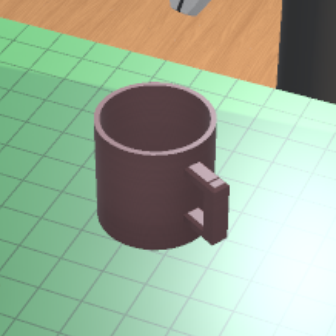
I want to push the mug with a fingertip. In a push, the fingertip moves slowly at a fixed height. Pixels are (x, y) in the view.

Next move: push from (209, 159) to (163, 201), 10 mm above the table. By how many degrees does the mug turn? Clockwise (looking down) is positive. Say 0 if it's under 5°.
0
